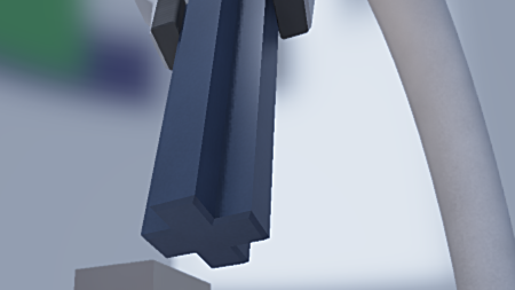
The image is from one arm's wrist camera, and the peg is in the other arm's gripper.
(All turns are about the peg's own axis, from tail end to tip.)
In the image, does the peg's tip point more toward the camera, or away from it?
toward

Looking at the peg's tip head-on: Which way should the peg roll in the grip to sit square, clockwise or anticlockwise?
clockwise
